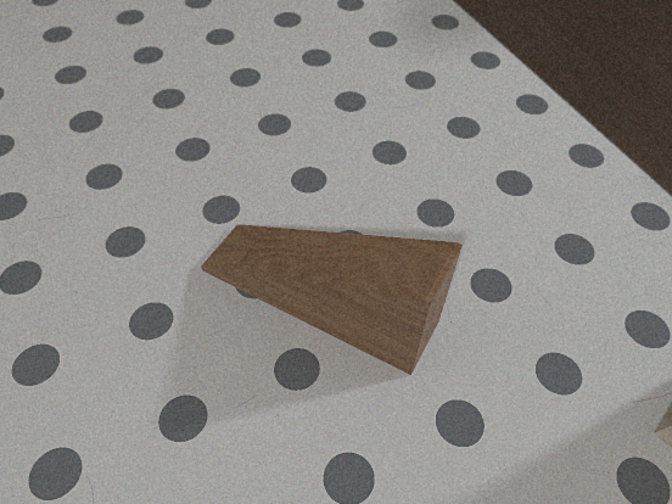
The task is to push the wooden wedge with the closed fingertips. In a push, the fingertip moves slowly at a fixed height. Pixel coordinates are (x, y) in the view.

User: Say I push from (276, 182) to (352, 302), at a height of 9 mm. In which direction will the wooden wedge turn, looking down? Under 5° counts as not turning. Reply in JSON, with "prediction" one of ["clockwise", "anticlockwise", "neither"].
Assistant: {"prediction": "anticlockwise"}
